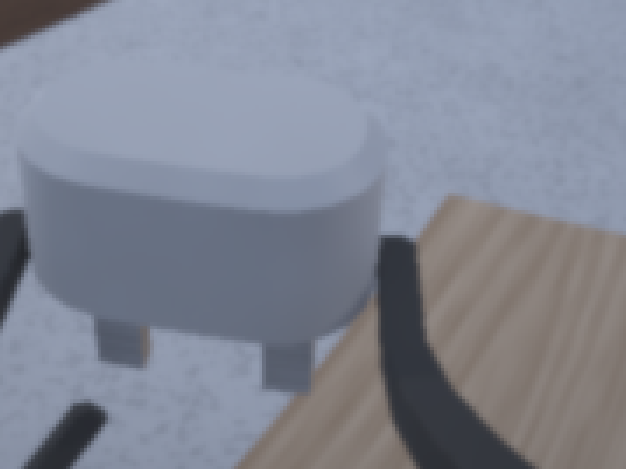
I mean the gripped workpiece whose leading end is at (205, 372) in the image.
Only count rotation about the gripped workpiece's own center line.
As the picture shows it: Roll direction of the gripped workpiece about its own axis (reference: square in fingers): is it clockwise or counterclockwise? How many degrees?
clockwise, 6°

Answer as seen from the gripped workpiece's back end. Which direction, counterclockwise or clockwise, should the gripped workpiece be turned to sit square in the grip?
counterclockwise
